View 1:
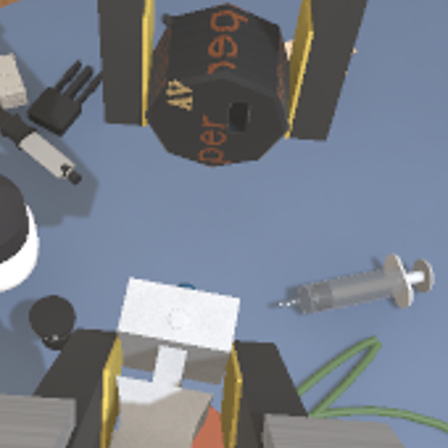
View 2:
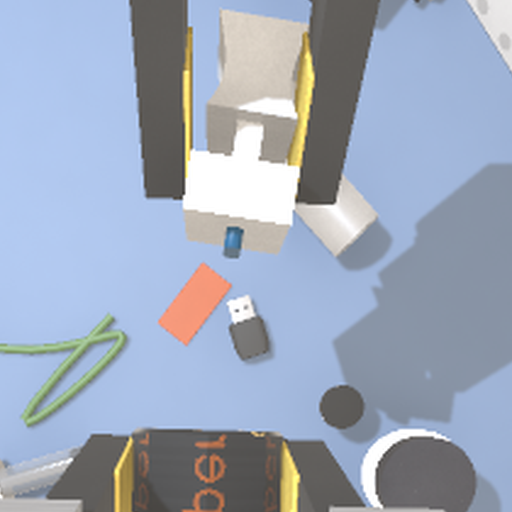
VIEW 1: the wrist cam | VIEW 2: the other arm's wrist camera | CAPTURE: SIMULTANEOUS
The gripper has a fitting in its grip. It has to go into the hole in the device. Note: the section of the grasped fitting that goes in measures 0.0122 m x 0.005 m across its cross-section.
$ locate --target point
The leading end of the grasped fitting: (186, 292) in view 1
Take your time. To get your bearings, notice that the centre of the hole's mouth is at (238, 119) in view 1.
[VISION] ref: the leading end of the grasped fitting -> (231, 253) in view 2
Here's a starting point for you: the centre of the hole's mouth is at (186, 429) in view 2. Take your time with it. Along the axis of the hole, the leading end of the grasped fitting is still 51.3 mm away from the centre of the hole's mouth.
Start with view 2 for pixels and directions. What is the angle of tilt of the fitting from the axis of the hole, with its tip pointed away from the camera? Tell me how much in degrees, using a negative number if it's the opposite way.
1

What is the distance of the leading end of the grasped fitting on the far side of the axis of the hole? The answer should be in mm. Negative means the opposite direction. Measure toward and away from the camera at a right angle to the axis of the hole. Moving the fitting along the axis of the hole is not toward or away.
9.8

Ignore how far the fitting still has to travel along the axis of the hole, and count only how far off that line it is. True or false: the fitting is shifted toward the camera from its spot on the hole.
False

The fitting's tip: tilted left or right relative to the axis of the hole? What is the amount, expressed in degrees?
7° left

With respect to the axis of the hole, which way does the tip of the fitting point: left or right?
Left

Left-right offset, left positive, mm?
-11.4 mm
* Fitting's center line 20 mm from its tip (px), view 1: (172, 358)
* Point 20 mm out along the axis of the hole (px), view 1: (235, 178)
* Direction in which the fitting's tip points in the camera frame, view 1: [0.19, -0.93, 0.31]
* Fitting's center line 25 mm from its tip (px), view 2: (244, 164)
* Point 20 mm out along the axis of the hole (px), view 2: (188, 356)
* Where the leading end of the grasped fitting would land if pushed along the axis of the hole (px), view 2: (226, 430)
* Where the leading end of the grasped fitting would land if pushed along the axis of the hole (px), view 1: (197, 137)

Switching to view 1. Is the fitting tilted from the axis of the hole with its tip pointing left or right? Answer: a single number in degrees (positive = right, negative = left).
7

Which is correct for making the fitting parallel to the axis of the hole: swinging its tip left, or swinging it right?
Left
